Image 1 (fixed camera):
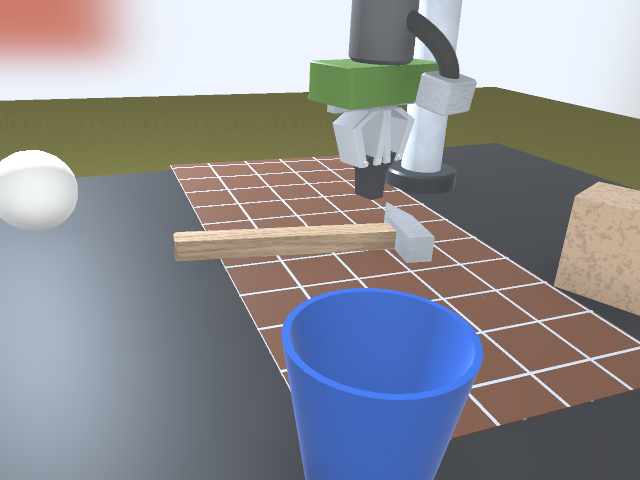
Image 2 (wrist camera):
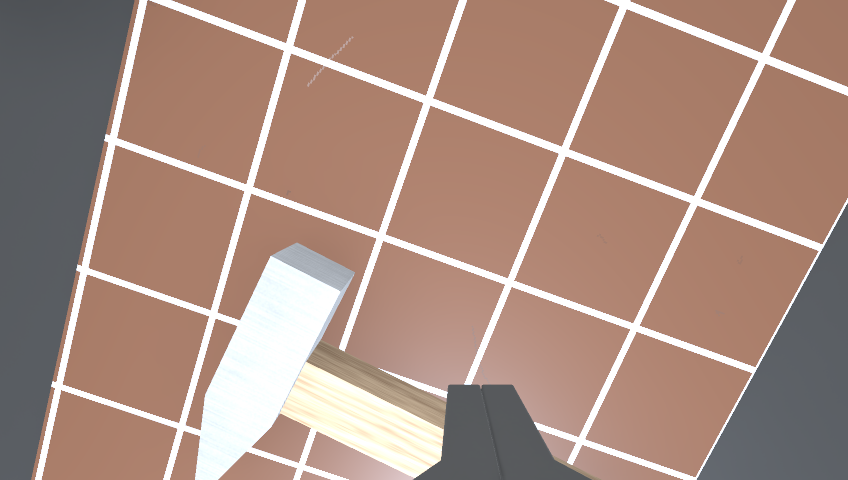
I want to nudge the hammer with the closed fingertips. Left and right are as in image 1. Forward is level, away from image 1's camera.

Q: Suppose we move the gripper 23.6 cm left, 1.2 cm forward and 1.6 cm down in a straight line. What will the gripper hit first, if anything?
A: Nothing
